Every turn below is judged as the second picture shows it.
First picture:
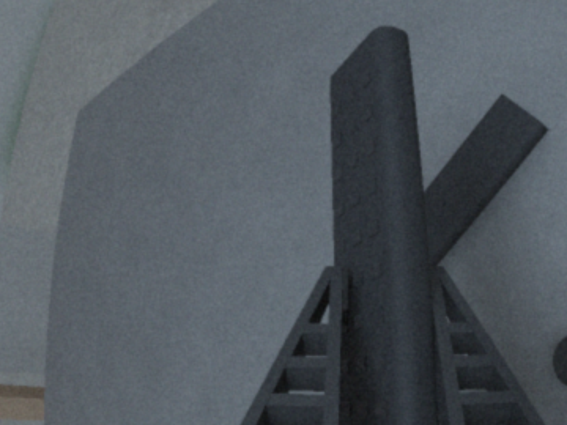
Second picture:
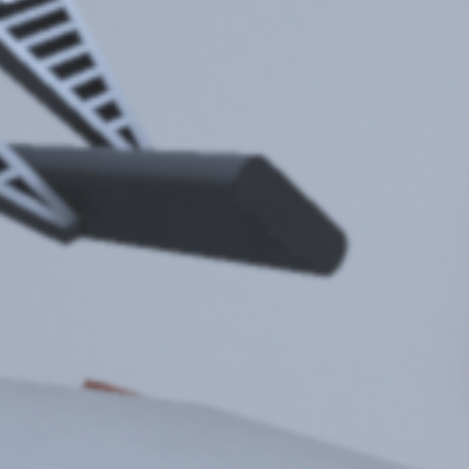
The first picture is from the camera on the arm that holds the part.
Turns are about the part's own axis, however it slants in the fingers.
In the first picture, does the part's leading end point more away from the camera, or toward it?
away
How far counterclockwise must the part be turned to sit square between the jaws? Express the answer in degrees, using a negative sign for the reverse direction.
-29
